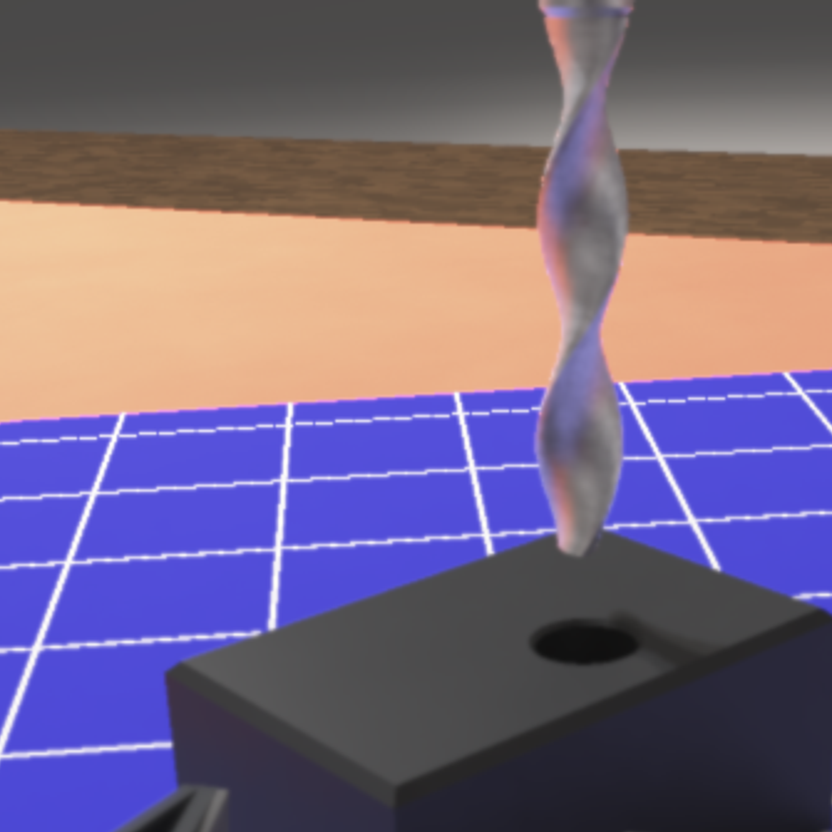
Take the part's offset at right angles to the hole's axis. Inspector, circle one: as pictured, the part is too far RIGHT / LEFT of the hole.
Left
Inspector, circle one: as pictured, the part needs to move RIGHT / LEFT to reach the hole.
Right
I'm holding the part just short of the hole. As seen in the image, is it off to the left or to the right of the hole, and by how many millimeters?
To the left, 0.7 mm
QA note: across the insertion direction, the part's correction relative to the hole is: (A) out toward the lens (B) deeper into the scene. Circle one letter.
A
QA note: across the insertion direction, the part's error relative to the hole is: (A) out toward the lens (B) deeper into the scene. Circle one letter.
B
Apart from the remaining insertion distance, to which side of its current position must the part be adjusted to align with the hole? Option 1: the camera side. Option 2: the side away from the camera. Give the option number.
1
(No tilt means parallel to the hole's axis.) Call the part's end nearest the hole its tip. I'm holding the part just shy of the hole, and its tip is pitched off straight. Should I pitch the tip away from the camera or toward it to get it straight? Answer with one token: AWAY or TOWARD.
AWAY
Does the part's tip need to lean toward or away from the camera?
It needs to lean away from the camera.
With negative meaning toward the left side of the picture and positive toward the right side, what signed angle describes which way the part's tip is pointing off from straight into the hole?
-2.3°
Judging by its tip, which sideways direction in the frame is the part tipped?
Left
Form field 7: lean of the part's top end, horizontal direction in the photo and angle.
Right, 2.3°
